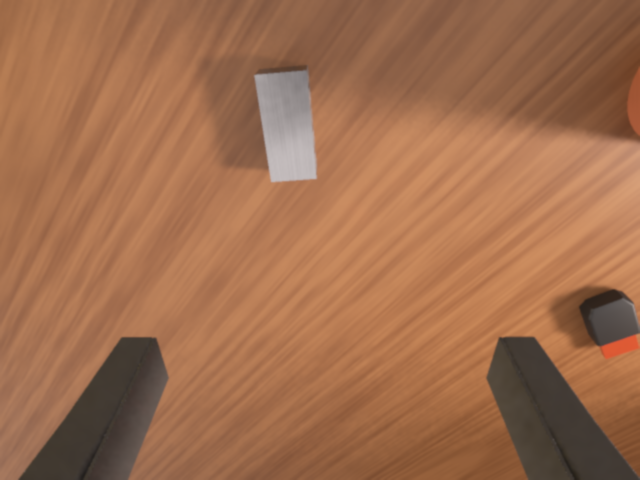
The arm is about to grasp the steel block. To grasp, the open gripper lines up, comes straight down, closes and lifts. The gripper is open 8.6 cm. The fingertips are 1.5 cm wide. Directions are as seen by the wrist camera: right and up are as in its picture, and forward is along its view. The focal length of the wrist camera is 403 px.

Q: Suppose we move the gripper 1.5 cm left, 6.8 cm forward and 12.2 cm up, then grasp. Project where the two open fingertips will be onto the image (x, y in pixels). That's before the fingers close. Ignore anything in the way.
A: (189, 30) and (388, 27)

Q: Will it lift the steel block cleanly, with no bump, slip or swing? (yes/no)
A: no
